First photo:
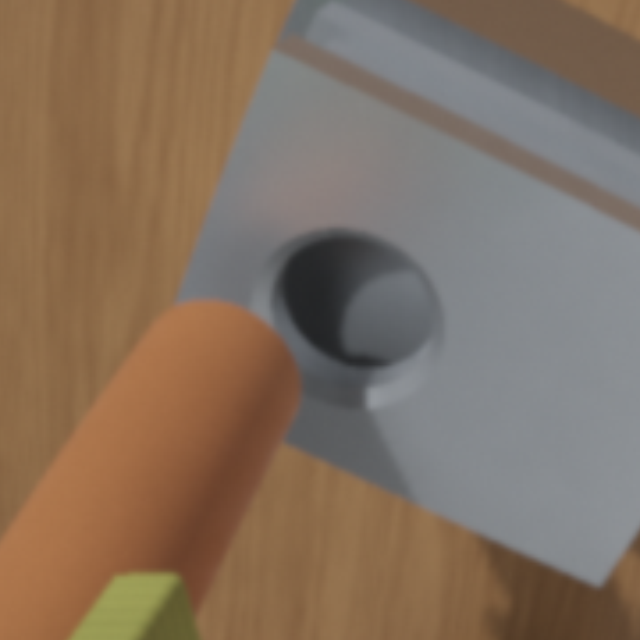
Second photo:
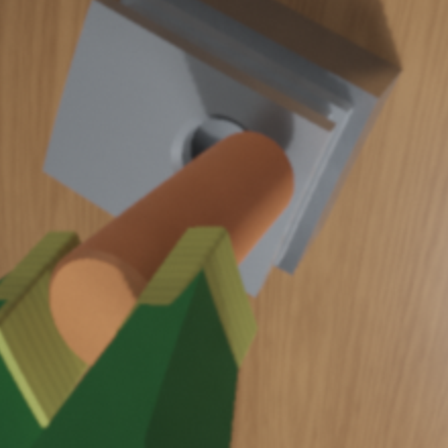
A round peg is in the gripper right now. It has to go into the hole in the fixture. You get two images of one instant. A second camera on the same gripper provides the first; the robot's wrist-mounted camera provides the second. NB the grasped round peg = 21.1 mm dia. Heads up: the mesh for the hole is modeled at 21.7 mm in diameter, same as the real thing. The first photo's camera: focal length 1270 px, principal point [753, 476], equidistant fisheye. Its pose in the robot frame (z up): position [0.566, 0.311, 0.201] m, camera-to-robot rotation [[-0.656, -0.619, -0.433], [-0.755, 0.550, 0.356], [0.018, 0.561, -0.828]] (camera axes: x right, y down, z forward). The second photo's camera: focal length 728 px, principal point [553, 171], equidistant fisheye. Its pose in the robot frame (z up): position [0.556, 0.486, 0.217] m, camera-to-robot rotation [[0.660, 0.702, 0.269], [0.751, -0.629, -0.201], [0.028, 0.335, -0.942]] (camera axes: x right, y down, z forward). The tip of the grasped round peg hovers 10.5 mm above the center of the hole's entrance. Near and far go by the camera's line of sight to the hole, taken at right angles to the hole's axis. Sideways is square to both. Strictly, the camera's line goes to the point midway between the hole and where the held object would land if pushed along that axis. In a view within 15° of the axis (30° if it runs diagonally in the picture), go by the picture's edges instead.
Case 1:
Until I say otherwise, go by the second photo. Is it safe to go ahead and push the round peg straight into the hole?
No. Tilt the round peg's rear end 2° down in the image, pivoting on its tip. Shift the round peg 13.5 mm left and 0.9 mm down in the image. Then guide it straight in.
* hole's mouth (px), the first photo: [346, 321]
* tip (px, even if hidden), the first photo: [223, 371]
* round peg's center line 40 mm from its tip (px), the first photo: [95, 587]
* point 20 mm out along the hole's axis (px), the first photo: [302, 403]
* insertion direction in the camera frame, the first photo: [-0.02, -0.56, 0.83]
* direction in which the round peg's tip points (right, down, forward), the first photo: [0.00, -0.59, 0.81]
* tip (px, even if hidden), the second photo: [251, 176]
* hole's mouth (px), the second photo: [217, 165]
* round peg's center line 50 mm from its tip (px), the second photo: [151, 271]
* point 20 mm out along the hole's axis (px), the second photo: [182, 195]
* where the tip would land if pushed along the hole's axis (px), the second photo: [267, 161]
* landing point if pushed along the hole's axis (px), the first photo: [249, 331]
